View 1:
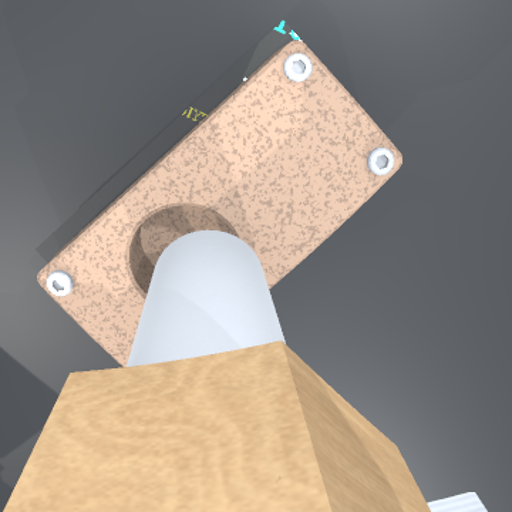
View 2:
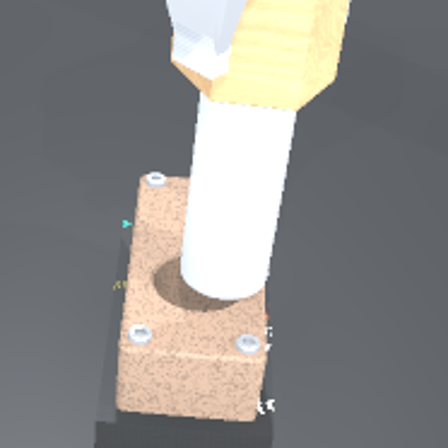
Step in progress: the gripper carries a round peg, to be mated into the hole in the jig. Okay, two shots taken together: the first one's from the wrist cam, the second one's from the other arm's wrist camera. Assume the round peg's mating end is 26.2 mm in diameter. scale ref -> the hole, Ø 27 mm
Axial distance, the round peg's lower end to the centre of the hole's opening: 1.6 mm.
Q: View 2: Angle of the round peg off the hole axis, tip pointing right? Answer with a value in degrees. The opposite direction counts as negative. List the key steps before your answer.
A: Tip at (222,275)
50 mm back along its center line: (243,134)
If it were straight, that would be at (241,132)
The difference has a component of 3.0 px right
At about 3.65 px/mm, that's 3.0 / 3.65 = 0.8 mm
Its tail end leans asin(0.8 / 50) = 1° that way, so its tip points left
Answer: -1

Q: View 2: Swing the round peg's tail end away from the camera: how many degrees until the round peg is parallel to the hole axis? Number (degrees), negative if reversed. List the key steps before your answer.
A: Tip at (222,275)
50 mm back along its center line: (243,134)
If it were straight, that would be at (241,132)
The difference has a component of 1.2 px closer to the camera
At about 1.85 px/mm, that's 1.2 / 1.85 = 0.6 mm
Its tail end leans asin(0.6 / 50) = 1° that way, so its tip points farther from the camera
Answer: 1

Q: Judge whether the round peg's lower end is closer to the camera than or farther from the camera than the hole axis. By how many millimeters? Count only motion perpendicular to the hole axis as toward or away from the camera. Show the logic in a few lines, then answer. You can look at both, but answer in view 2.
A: View 2: tip at (222,275), hole at (198,280)
View 1: tip at (208,279), hole at (184,260)
Let g be the gap along the axis, d the offset away from view 2's camera, and s the offset to the right in view 2
s ≈ 7.1 mm
In view 2 it looks 2.3 mm out along the axis: 0.78 g + 0.62 d - 0.01 s = 2.3
In view 1 it looks 3.9 mm out along the axis: 0.32 g - 0.69 d + 0.65 s = 3.9
Solving: g = 1.6 mm, d = 1.8 mm
Answer: farther, 1.8 mm
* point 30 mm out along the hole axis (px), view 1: (177,309)
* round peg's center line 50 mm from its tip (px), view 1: (209,397)
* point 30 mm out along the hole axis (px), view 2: (207,197)
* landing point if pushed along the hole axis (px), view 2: (222,279)
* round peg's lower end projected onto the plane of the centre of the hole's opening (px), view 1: (208,277)
